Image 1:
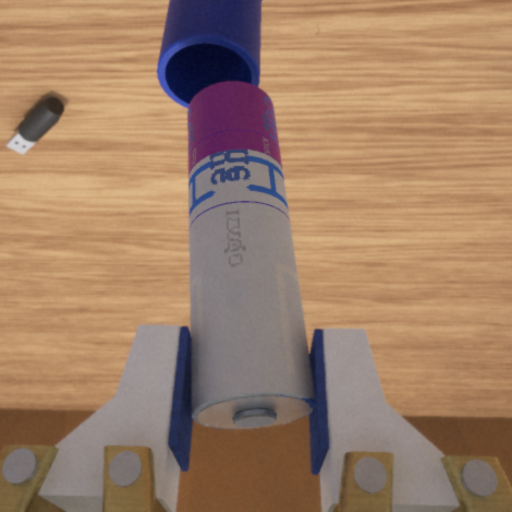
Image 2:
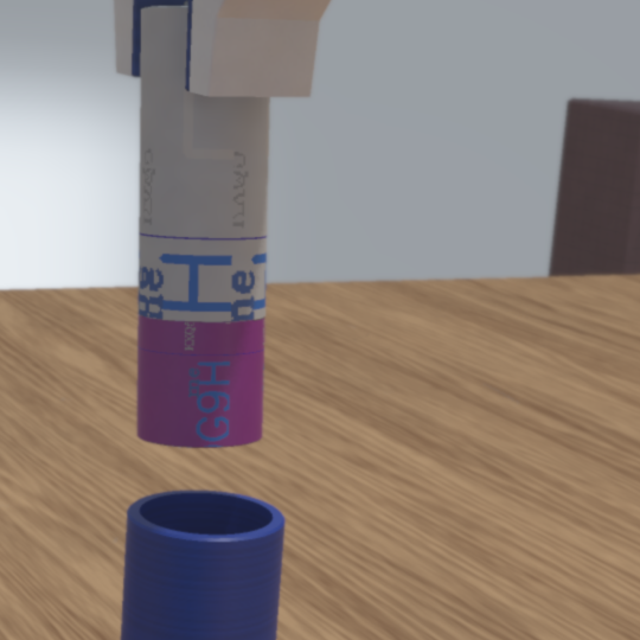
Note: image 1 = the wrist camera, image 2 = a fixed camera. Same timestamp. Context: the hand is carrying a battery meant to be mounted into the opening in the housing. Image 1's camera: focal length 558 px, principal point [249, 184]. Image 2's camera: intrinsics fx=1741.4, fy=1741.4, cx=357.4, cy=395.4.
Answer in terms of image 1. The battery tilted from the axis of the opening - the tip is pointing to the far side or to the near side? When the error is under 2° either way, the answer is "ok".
ok
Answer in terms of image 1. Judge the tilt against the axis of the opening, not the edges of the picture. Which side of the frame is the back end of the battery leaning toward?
Right
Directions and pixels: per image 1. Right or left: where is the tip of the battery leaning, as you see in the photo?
left
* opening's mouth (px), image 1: [208, 78]
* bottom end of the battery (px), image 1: [230, 112]
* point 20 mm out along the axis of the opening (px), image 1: [202, 137]
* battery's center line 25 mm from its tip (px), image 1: [237, 196]
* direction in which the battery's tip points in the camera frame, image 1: [-0.08, -0.80, 0.60]
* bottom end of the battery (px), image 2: [199, 437]
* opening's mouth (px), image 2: [206, 513]
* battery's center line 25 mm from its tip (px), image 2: [202, 288]
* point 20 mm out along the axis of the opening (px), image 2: [213, 396]
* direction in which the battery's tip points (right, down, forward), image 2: [-0.03, 0.99, 0.15]
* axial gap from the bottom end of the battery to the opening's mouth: 11.2 mm
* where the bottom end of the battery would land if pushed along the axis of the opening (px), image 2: [195, 501]
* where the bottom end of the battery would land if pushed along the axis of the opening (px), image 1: [232, 80]
